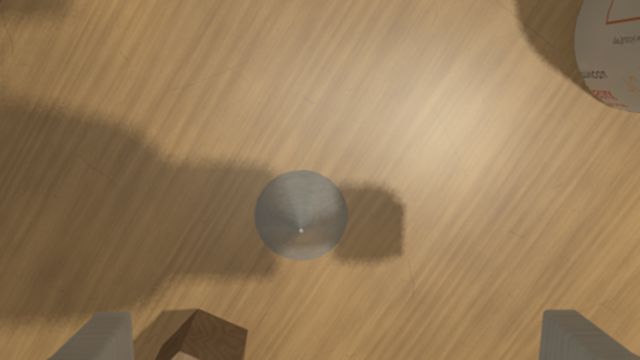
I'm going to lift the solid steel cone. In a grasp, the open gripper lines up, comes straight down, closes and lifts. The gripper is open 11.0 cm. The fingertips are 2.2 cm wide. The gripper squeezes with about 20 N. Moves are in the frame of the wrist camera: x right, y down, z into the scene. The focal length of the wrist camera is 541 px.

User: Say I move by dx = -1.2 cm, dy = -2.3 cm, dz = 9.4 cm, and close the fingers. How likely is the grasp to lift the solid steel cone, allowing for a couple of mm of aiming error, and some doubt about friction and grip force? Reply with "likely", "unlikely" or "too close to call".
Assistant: unlikely
